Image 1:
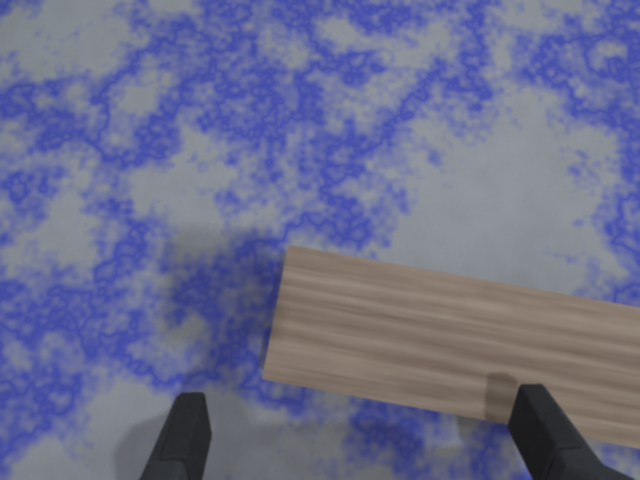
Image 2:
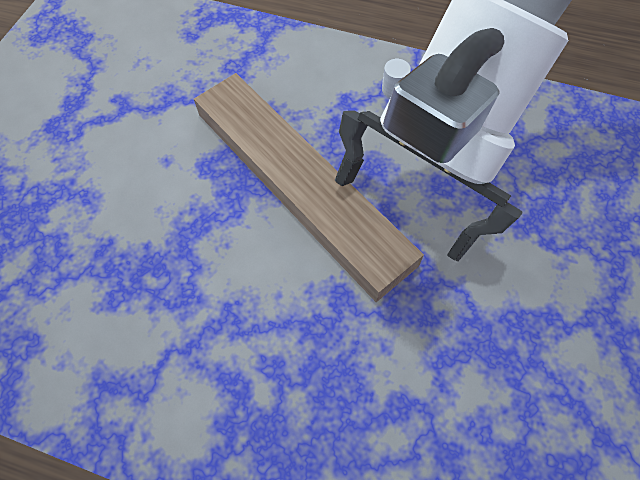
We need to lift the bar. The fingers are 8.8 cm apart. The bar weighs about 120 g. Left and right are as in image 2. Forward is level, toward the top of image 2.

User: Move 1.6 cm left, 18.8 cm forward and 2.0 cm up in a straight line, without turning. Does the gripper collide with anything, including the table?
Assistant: No
